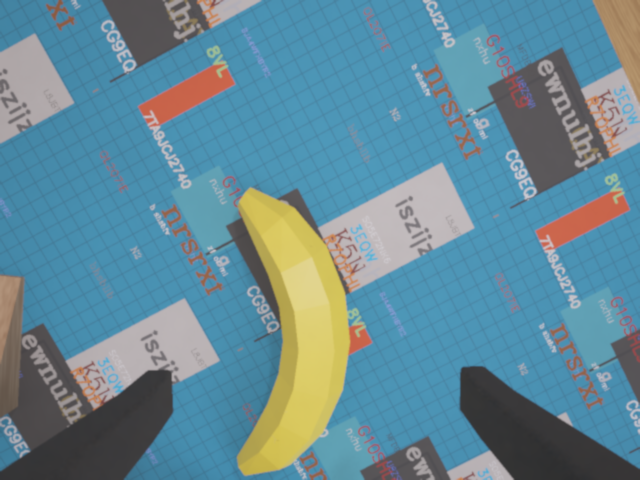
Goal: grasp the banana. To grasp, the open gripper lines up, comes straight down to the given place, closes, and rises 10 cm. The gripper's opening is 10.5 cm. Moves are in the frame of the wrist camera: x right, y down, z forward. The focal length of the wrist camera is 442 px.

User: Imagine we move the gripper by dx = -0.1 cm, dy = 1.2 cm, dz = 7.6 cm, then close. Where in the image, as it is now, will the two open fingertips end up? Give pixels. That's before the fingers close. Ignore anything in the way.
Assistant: (218, 366) and (413, 364)

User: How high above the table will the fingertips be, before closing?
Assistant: 0.9 cm

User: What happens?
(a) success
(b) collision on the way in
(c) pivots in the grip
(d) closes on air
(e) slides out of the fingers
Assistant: a
